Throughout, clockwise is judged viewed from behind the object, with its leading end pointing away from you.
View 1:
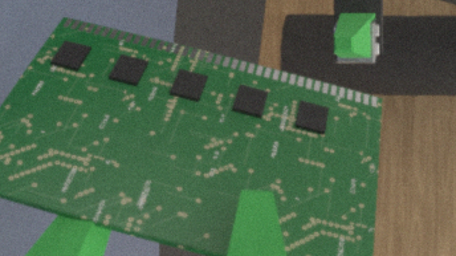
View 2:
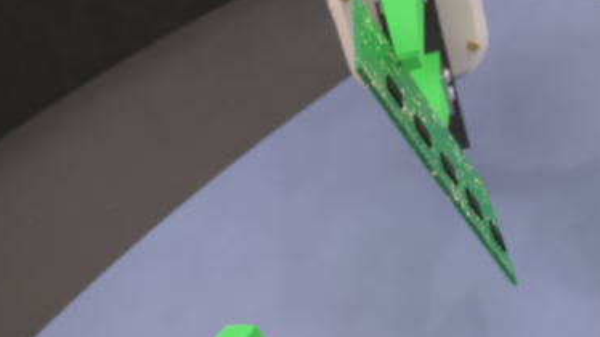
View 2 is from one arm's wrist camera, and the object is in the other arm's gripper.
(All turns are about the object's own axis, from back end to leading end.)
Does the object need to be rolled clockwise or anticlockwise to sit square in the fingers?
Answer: Anticlockwise
